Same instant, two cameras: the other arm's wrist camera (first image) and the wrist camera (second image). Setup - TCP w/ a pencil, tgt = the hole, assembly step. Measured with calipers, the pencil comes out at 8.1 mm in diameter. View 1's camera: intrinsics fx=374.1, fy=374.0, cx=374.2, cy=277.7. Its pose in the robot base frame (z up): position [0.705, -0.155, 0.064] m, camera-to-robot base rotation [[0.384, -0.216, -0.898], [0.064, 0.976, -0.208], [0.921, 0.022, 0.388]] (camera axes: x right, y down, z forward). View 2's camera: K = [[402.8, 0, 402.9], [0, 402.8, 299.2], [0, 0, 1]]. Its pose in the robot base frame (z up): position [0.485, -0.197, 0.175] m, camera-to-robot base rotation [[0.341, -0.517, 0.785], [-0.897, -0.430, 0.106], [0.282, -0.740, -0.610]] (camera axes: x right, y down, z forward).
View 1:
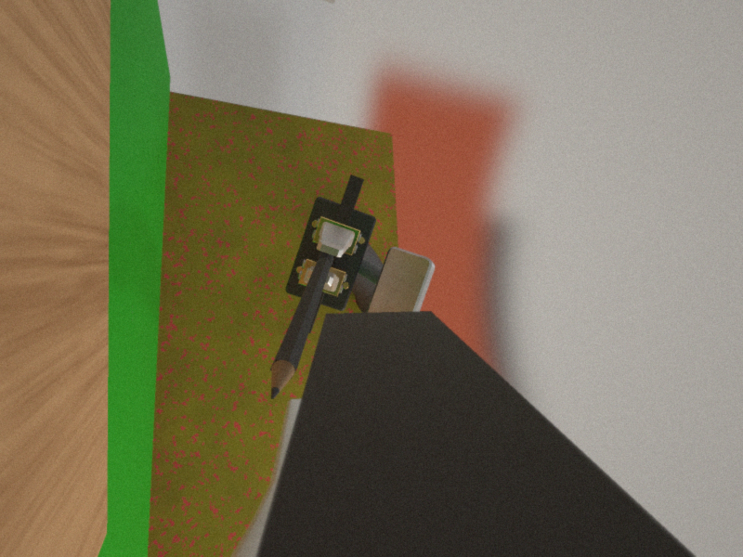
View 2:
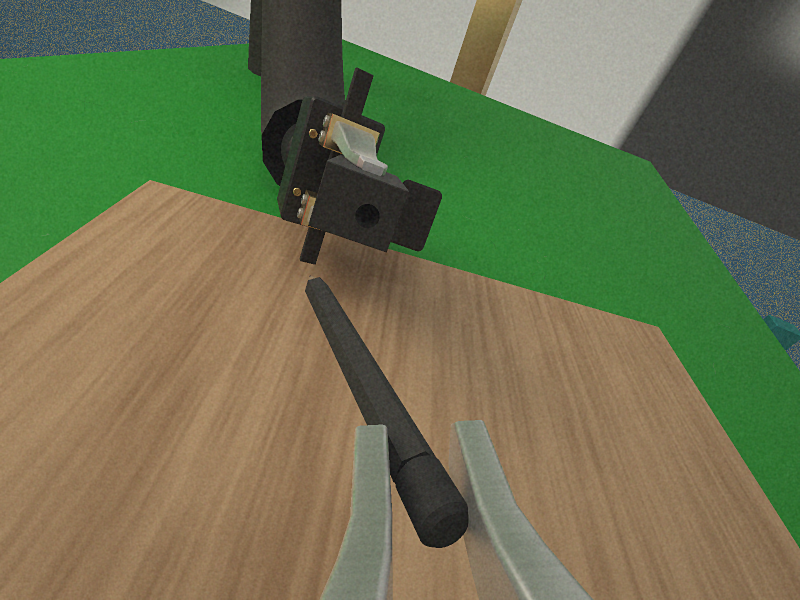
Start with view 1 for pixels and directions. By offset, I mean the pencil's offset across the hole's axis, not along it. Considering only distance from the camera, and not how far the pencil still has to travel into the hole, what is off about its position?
It is too far from the camera

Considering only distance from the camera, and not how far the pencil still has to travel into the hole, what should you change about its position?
Move it closer to the camera

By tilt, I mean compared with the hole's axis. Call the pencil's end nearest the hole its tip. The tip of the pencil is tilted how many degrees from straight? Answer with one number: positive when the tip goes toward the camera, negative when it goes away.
-17°

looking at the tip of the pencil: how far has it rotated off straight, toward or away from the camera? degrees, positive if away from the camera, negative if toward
+17°

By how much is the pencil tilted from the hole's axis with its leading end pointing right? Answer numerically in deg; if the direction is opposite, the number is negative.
-1

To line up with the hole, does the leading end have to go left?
No

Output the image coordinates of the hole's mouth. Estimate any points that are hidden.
(373, 359)

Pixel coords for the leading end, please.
(272, 398)

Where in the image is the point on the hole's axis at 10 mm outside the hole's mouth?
(370, 347)

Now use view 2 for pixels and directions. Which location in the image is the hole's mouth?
(367, 216)

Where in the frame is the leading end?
(310, 276)

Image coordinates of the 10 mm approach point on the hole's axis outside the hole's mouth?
(367, 220)

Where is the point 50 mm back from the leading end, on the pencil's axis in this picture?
(341, 334)

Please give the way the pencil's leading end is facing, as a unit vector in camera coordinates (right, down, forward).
[-0.37, -0.36, 0.86]

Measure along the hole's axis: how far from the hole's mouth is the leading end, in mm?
10.3 mm

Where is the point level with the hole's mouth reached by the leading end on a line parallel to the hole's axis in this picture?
(313, 268)

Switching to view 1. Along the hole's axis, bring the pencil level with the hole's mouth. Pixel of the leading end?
(263, 416)

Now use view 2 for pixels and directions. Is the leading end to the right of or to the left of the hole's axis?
Left
